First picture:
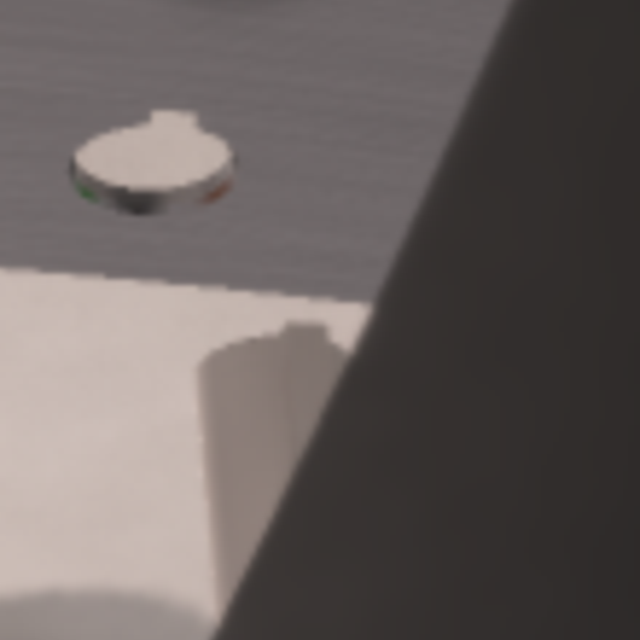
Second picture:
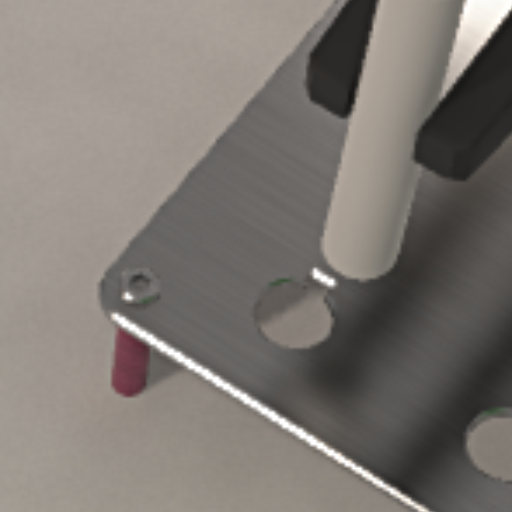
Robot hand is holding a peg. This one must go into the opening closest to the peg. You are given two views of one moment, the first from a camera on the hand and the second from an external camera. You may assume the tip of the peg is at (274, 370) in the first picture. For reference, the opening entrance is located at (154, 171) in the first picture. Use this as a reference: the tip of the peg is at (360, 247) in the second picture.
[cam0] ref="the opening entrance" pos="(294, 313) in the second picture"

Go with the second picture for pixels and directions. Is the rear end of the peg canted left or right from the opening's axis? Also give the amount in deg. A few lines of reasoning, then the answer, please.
Leading end at (360, 247)
50 mm back along its center line: (413, 35)
If it were straight, that would be at (402, 28)
The difference has a component of 11.9 px right
At about 8.23 px/mm, that's 11.9 / 8.23 = 1.4 mm
Its rear end leans asin(1.4 / 50) = 2° that way, so its leading end points left
Answer: 2° right

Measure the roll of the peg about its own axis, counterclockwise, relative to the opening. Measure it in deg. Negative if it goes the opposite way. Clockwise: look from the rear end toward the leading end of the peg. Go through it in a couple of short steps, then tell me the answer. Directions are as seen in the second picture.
Across its leading end, its midline runs from (328, 227) to (391, 267)
Matched to the opening, that would run from (328, 227) to (391, 267)
So it's rolled about 0°
Answer: 0

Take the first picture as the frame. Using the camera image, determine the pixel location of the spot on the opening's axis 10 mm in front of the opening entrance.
(163, 304)

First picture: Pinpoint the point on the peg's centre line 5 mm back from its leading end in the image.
(282, 444)

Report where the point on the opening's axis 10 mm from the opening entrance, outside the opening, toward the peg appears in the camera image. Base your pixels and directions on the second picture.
(301, 274)

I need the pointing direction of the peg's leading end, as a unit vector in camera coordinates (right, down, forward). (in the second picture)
[-0.06, 0.51, 0.86]

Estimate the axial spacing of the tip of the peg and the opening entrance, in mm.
16.4

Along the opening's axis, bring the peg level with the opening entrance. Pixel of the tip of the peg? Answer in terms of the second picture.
(347, 312)

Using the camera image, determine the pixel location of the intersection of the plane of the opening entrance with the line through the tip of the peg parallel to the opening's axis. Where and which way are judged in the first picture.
(254, 145)
